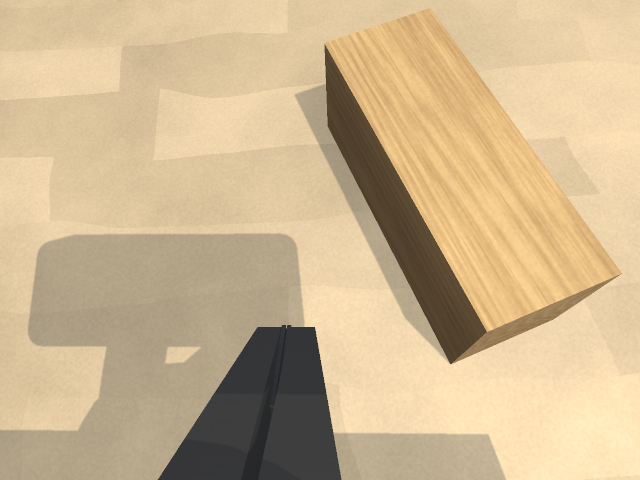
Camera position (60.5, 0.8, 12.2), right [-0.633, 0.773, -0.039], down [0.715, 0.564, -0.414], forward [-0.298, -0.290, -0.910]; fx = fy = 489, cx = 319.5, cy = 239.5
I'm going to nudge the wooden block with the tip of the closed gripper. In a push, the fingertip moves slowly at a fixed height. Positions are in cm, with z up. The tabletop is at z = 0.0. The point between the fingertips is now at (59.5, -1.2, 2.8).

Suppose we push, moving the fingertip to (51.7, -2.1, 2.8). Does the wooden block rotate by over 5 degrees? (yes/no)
yes

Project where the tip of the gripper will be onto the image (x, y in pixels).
(471, 75)

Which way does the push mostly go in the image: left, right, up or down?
up

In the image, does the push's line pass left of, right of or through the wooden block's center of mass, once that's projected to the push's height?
Left of it

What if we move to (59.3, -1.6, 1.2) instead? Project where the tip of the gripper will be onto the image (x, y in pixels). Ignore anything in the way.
(289, 344)

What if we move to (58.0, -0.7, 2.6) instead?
(359, 308)
